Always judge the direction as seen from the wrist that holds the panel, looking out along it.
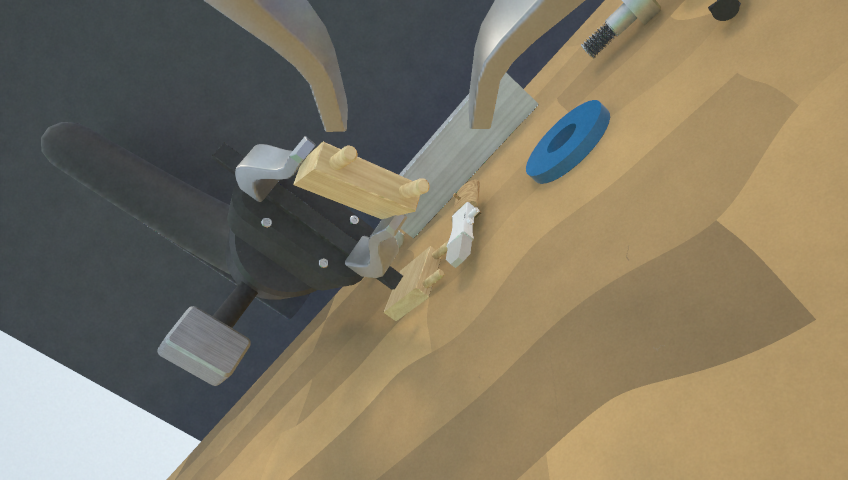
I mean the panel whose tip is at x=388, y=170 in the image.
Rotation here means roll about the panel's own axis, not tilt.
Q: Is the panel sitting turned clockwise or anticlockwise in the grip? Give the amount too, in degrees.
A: clockwise, 18 degrees
